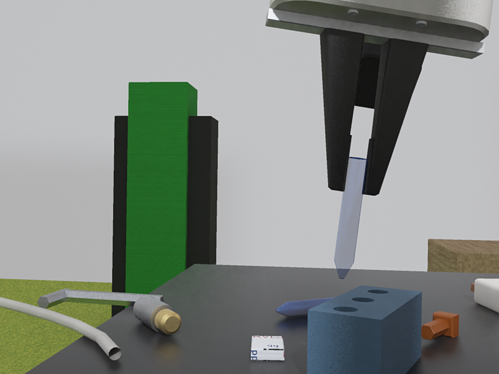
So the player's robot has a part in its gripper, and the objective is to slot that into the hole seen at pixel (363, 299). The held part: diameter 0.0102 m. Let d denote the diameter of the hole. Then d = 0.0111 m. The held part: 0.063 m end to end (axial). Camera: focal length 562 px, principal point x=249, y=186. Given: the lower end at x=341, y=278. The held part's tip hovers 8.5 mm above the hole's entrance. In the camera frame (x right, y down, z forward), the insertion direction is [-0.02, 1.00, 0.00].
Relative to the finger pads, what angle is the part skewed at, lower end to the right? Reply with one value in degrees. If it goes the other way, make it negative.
0
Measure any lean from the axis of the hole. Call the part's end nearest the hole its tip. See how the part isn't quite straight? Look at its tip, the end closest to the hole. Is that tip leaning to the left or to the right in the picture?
Left
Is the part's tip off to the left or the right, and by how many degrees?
The left, 7°
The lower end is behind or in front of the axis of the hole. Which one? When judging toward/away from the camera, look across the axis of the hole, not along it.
behind
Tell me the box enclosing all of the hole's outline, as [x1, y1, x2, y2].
[351, 297, 374, 302]
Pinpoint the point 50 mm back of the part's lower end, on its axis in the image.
x=354, y=182
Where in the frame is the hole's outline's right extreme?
x=374, y=300
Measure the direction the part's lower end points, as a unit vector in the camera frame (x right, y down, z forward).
[-0.14, 0.99, -0.02]
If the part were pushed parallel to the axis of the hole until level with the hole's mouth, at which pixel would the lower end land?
x=341, y=295
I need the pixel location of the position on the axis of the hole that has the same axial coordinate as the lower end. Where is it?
x=363, y=282
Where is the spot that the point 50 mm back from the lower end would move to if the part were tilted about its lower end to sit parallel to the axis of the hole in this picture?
x=343, y=181
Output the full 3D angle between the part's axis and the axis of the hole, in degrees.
7°
